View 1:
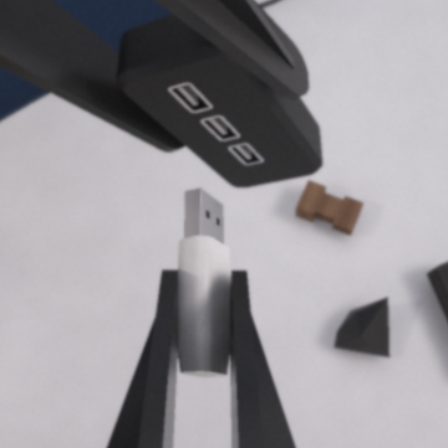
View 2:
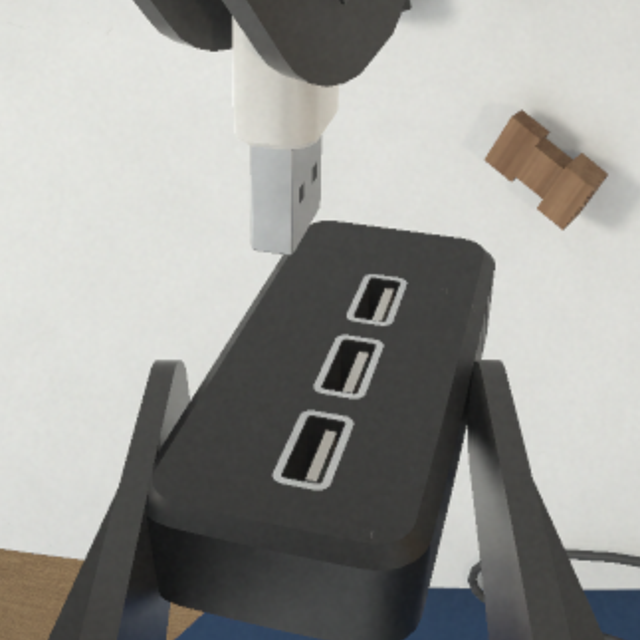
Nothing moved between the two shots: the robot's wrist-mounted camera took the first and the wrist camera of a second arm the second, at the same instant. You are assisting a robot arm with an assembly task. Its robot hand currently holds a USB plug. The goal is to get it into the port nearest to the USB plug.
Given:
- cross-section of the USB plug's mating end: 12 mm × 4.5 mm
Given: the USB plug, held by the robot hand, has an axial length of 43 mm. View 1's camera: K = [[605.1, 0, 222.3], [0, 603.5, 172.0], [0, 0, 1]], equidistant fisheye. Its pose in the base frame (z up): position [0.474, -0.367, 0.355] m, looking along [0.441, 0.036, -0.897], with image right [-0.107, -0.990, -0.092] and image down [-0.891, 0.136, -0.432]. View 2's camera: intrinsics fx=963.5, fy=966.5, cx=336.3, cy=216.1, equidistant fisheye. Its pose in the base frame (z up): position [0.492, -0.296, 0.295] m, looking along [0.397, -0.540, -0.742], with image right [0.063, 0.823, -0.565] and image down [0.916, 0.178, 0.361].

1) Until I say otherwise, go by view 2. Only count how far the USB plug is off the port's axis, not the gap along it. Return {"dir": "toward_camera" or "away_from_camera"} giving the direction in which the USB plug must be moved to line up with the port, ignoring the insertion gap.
{"dir": "toward_camera"}
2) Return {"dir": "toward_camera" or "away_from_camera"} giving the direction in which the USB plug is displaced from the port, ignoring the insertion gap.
{"dir": "away_from_camera"}
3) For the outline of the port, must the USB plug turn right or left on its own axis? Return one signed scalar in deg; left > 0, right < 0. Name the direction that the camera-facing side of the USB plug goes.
1
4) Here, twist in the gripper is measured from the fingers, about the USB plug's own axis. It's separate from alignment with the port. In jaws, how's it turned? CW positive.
-28°
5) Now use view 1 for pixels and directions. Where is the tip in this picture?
(204, 197)
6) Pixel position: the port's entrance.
(190, 98)
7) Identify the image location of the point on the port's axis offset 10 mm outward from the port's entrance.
(190, 131)
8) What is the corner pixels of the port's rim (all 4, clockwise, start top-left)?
(170, 89), (188, 84), (209, 107), (193, 111)
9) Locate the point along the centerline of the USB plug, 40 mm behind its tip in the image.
(204, 363)
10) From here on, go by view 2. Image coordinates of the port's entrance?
(314, 448)
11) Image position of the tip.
(287, 228)
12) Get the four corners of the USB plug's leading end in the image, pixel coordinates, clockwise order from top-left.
(282, 202), (320, 207), (292, 257), (250, 251)
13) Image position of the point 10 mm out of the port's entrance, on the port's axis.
(315, 382)
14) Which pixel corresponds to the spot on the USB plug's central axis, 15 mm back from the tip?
(288, 96)
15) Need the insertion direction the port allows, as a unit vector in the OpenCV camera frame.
[-0.03, 0.90, 0.44]
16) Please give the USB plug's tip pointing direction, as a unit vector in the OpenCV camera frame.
[-0.03, 0.90, 0.44]
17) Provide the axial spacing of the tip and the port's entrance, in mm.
29 mm
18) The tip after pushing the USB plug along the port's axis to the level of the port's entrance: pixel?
(287, 437)
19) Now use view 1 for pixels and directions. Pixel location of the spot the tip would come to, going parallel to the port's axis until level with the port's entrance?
(205, 96)
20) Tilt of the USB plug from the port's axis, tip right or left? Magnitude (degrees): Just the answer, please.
0 deg
